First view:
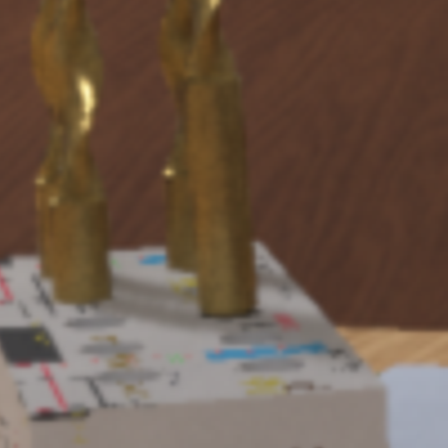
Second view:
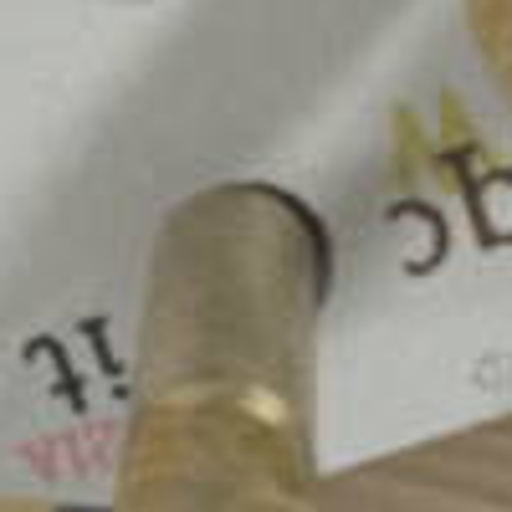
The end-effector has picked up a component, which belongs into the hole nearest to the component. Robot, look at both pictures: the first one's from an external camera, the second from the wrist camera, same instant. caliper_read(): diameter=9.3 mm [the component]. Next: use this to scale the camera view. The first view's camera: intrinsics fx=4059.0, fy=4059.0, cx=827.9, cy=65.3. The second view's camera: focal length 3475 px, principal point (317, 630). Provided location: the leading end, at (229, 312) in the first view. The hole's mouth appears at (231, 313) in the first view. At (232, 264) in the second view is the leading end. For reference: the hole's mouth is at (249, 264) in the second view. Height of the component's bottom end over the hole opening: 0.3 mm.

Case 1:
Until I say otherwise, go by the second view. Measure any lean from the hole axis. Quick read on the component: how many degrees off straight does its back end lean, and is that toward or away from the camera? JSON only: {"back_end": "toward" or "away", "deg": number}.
{"back_end": "toward", "deg": 2}
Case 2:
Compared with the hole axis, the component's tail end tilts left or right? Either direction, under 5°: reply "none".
none
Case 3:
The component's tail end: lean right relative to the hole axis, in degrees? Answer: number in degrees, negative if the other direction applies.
-2
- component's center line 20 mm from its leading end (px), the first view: (218, 184)
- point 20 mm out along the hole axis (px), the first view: (226, 185)
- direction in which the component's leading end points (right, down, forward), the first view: [0.06, 0.98, 0.16]
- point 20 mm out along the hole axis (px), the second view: (255, 384)
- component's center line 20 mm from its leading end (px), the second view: (225, 369)
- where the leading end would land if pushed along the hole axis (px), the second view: (232, 262)
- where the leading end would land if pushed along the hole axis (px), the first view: (229, 314)
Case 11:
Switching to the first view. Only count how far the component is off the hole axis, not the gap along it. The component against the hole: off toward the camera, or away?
toward the camera
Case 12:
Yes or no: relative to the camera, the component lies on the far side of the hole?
No
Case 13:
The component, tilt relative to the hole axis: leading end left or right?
right
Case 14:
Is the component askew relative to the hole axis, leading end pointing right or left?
right
